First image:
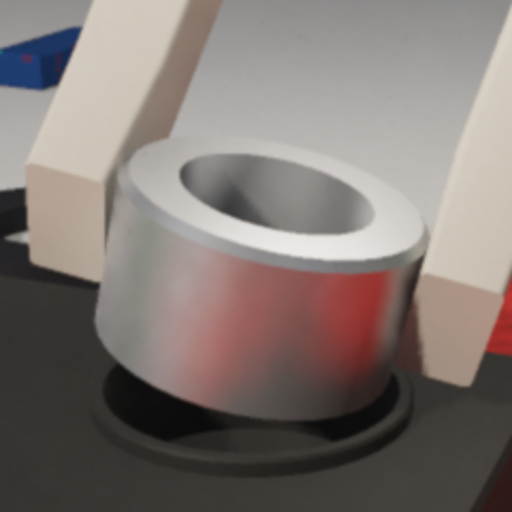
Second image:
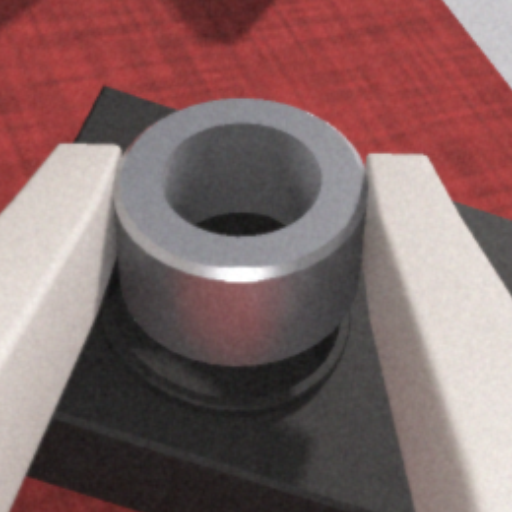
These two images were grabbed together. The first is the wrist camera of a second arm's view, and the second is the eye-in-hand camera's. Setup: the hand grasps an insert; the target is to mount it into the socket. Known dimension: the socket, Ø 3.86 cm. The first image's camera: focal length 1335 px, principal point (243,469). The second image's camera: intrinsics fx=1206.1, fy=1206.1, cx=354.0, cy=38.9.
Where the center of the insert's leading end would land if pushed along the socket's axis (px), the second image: (232,291)
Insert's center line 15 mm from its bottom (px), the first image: (268,231)
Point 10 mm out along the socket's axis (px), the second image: (240,255)
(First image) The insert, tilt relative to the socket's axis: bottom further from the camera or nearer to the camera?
Further
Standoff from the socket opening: 6 mm
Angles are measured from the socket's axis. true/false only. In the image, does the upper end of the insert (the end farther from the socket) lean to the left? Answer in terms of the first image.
false
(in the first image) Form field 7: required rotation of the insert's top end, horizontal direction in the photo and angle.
Left, 12°
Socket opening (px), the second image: (227,294)
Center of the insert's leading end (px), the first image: (244,340)
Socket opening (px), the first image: (251,384)
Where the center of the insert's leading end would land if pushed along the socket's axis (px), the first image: (244,386)
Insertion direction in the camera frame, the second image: [-0.28, 0.74, 0.61]
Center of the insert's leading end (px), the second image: (240,266)
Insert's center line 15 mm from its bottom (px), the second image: (241,201)
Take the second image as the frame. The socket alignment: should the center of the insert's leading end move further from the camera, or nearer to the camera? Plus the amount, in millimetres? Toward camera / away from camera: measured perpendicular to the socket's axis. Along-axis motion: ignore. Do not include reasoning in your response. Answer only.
1 mm nearer
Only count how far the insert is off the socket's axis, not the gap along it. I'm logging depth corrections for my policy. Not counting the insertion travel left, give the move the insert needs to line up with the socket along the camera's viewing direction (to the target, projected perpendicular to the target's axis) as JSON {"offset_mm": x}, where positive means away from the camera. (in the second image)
{"offset_mm": -1}
